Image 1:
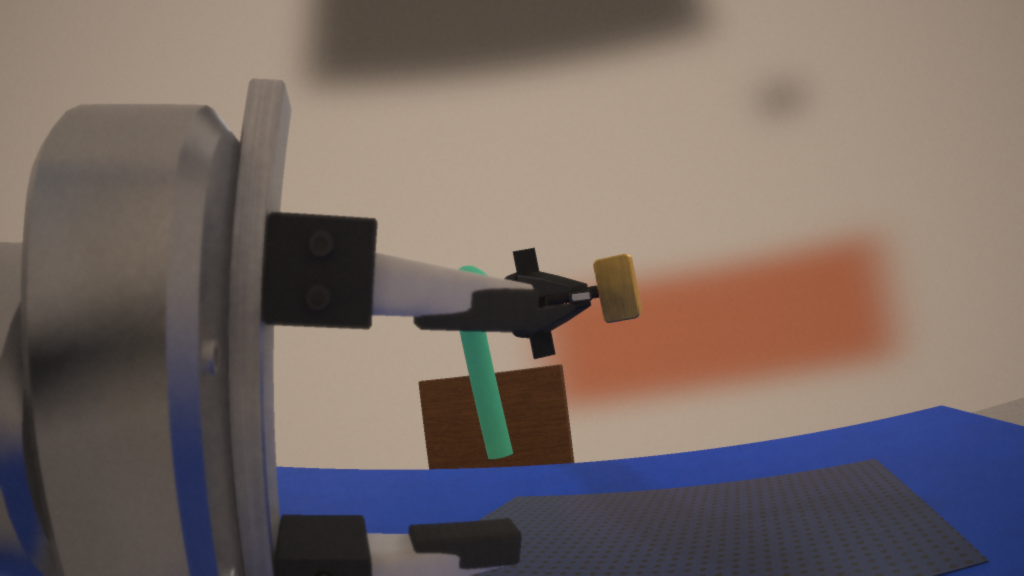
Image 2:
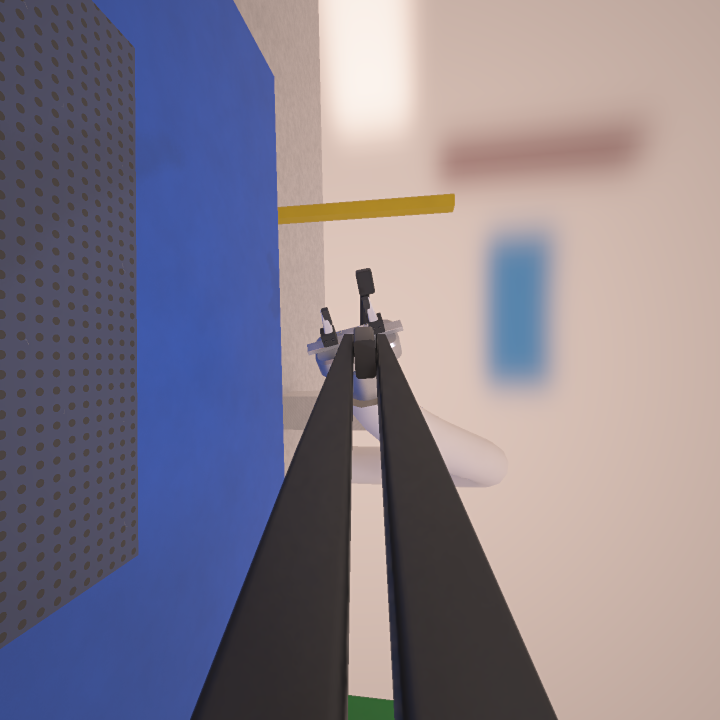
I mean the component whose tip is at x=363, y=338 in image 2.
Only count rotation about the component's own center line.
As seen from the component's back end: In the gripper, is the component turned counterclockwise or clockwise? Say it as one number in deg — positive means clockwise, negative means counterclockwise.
-4
